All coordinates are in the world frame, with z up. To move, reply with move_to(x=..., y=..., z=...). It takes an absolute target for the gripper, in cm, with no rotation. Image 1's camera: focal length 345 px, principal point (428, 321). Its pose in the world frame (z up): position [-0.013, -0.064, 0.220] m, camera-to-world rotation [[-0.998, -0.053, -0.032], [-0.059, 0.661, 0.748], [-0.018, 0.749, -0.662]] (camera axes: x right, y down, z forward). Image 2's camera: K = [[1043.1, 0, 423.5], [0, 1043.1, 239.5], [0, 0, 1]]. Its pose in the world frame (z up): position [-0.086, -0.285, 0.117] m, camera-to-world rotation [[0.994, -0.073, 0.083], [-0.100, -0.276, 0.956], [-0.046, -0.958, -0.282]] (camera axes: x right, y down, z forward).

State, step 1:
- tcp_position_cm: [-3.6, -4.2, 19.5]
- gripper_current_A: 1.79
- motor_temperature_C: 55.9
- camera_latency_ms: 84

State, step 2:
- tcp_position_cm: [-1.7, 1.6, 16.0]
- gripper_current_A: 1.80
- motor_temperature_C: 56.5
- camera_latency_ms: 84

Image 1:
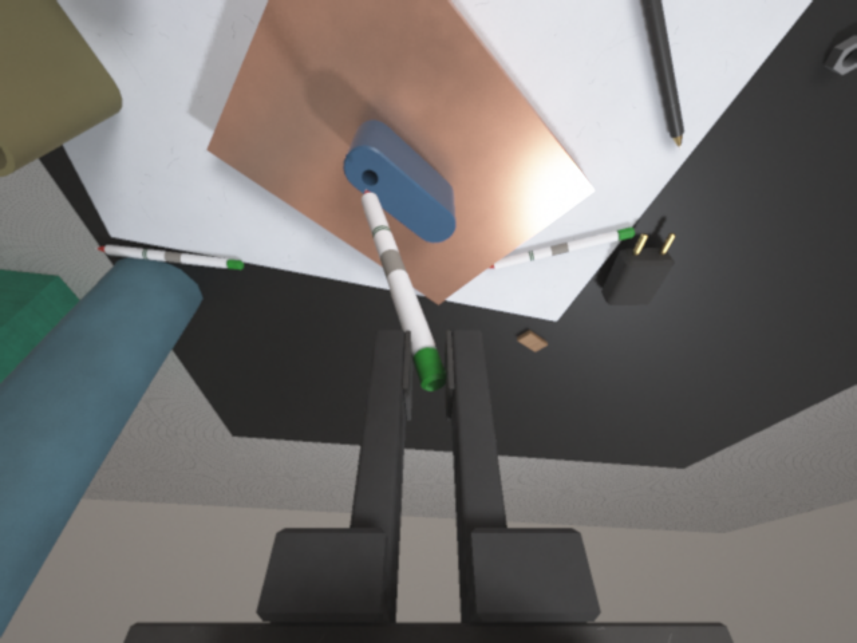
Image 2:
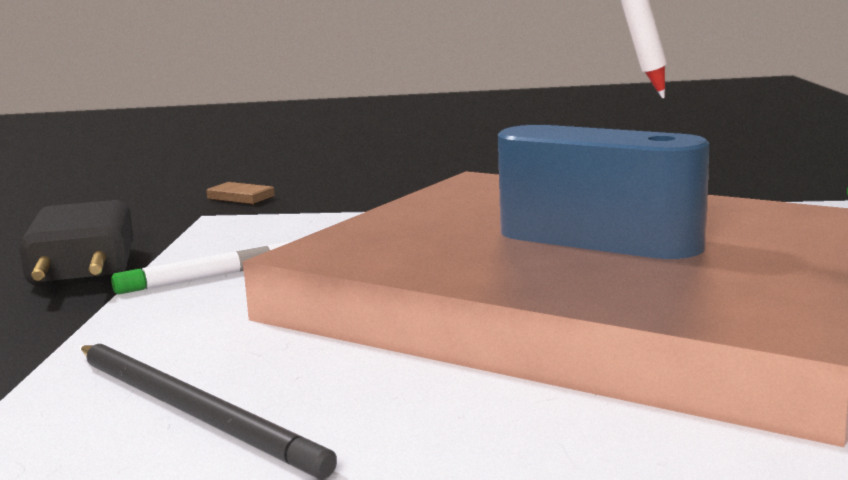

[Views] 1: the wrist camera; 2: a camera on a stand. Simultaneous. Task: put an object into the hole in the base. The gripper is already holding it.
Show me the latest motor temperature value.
56.5 C
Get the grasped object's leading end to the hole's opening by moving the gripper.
move_to(x=-1.7, y=1.6, z=14.8)
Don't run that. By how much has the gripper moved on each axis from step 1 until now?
[1.9, 5.8, -3.5]
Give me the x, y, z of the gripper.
[-1.7, 1.6, 16.0]
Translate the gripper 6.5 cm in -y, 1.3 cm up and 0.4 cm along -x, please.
move_to(x=-2.1, y=-4.9, z=17.3)
